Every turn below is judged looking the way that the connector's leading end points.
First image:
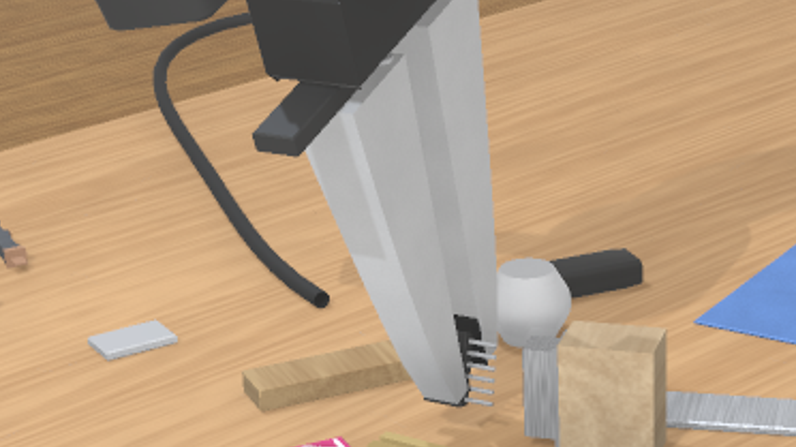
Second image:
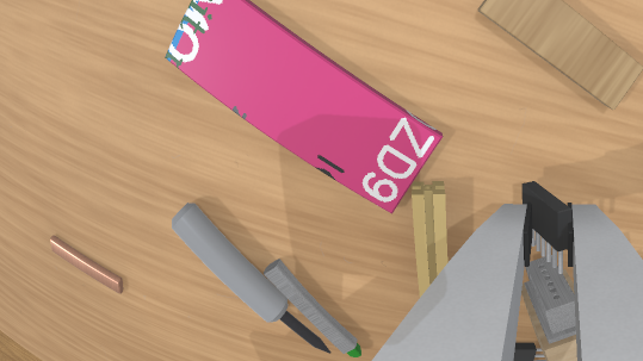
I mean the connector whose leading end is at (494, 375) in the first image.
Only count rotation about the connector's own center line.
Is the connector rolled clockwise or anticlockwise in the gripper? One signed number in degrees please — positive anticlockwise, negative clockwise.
30
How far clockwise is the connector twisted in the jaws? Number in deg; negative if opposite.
-30
